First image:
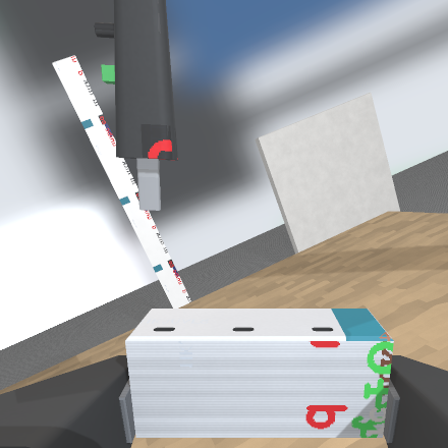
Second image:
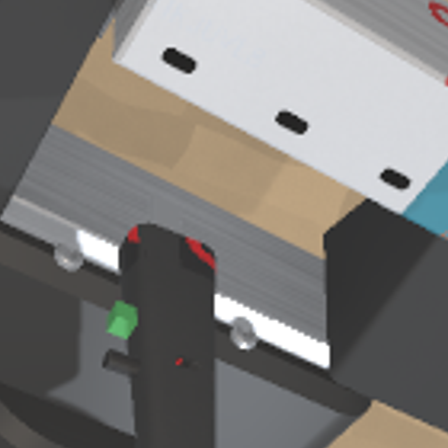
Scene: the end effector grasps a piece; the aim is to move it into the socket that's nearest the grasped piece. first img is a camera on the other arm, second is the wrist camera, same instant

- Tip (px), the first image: (150, 209)
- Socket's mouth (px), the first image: (164, 329)
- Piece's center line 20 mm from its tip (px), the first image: (145, 98)
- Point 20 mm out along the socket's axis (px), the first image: (157, 242)
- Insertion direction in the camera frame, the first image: [0.00, 0.95, 0.31]
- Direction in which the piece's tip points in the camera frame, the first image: [-0.04, 0.95, 0.31]
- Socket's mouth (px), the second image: (179, 60)
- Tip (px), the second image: (164, 206)
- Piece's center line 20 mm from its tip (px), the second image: (169, 315)
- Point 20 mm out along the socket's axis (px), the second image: (180, 146)
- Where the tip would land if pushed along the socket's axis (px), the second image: (164, 86)
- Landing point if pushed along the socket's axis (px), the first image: (160, 336)
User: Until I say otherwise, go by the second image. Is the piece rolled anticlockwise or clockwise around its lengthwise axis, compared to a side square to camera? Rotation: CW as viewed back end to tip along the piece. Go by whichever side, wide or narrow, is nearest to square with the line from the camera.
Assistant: Clockwise
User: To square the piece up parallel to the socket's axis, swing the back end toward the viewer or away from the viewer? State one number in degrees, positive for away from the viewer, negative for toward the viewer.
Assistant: -1
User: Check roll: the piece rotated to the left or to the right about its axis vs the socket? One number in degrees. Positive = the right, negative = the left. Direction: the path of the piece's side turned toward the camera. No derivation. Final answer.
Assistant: -3
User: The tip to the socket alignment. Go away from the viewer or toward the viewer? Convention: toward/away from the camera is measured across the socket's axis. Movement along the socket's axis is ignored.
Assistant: Toward
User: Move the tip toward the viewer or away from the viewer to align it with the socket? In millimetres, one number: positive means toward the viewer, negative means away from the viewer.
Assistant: 4
